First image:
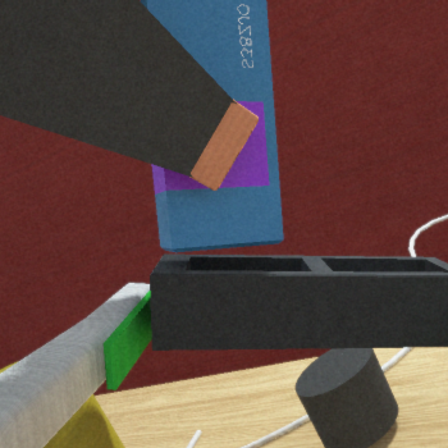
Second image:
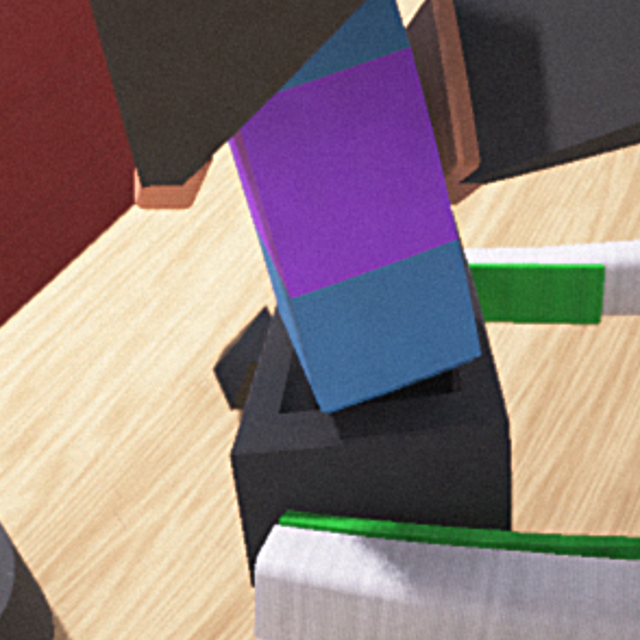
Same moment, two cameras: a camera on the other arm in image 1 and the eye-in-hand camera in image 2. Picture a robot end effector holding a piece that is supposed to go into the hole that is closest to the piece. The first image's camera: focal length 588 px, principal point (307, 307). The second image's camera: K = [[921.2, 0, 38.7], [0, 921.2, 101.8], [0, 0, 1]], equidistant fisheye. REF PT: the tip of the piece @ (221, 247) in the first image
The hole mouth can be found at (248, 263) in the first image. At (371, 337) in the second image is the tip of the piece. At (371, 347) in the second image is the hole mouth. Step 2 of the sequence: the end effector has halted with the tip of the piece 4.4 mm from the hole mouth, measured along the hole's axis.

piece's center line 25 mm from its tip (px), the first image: (212, 149)
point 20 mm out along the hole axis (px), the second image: (350, 199)
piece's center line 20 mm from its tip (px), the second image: (331, 185)
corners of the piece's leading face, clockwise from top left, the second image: (288, 317), (402, 277), (471, 361), (330, 412)
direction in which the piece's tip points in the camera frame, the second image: [0.33, 0.93, 0.13]
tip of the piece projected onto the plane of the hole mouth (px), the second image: (375, 370)
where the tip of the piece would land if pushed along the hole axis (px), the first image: (221, 263)

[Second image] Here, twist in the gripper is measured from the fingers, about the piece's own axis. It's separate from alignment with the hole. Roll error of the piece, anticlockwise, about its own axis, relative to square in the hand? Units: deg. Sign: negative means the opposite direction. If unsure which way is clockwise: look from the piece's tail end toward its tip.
-3

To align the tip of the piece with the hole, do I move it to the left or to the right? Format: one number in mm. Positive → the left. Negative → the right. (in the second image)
0.1

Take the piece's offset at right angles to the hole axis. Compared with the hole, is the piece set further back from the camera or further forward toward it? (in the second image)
Further forward

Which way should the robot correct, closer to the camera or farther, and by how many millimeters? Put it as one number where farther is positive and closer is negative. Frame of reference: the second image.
+7.1 mm

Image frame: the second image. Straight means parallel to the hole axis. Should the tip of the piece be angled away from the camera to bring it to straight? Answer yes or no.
no

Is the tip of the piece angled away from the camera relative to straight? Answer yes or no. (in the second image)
yes

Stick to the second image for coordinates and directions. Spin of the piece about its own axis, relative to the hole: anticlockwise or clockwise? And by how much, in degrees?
15° anticlockwise

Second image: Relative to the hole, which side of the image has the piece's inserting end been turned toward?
Right

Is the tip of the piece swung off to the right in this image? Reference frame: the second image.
Yes.
